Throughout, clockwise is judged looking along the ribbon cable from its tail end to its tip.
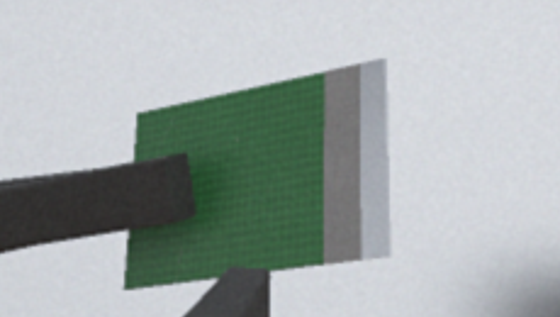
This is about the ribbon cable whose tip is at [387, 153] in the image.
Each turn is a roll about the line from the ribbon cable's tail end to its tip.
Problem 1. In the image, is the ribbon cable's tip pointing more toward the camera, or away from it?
toward
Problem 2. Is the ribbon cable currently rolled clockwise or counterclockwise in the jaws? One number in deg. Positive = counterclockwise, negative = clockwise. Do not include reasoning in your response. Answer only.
17
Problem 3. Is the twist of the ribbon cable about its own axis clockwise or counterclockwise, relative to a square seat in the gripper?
counterclockwise
